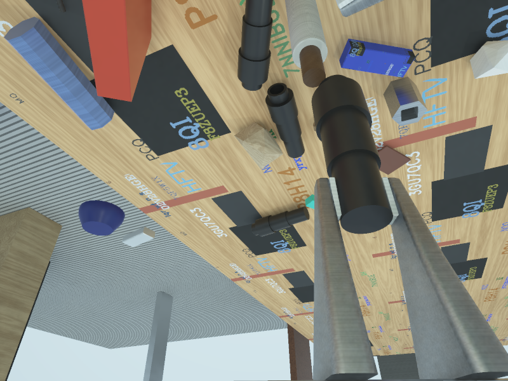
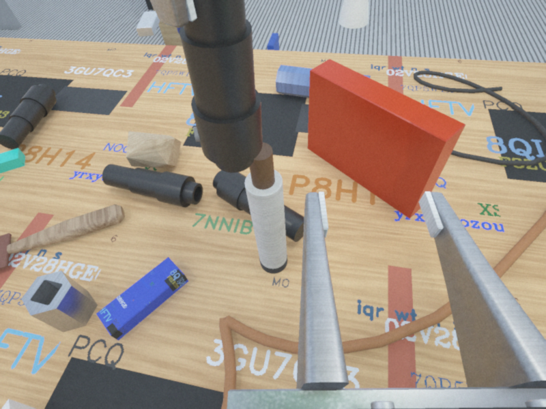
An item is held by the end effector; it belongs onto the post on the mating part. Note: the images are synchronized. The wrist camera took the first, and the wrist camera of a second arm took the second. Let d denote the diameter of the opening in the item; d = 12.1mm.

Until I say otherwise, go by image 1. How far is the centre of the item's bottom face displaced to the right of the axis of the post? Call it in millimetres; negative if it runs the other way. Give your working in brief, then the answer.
Leading end at (334,89), post at (314,78)
Gap along the axis ≈ 2.0 mm
Pushed straight on, it lands at (333,86)
Its miss has a component of 17.4 px to the right
Scale that way ≈ 2.08 px/mm
Offset = 17.4 / 2.08 = 8.4 mm
=> 8.4

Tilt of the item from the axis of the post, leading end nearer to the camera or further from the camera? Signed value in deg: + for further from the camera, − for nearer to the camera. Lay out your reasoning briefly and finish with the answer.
If it were straight, the item would be seen about 39° from end-on
It's seen about 36° from end-on
Its rear end leans 39 - 36 = 3° nearer to the camera, so its leading end points further from the camera
=> 3

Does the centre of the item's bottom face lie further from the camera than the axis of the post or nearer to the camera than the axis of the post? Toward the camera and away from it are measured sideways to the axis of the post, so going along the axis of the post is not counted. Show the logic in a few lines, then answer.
Image 1: leading end at (334,89), post at (314,78)
Image 2: leading end at (234,158), post at (259,151)
Let g be the gap along the axis, d the offset away from image 1's camera, and s the offset to the right in image 1
s ≈ 8.3 mm
In image 1 it looks 7.7 mm out along the axis: 0.6 g + 0.8 d - 0.03 s = 7.7
In image 2 it looks -11.0 mm across the axis (right is positive): -0.92 d - 0.38 s = -11.0
Solving: g = 1.9 mm, d = 8.5 mm
=> Further
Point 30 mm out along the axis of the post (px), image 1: (322,119)
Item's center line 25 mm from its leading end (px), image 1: (342,121)
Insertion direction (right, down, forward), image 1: [-0.01, -0.81, 0.59]
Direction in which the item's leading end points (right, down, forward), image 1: [0.01, -0.77, 0.63]
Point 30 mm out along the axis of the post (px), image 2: (251,91)
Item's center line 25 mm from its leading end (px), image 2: (227,109)
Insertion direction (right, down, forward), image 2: [0.06, 0.60, 0.80]
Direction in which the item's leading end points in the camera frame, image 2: [0.01, 0.59, 0.81]
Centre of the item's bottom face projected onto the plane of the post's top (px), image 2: (235,161)

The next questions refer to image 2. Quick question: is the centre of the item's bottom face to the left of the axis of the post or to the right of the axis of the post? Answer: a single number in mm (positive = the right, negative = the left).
-11.2

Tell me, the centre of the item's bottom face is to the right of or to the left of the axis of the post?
Left
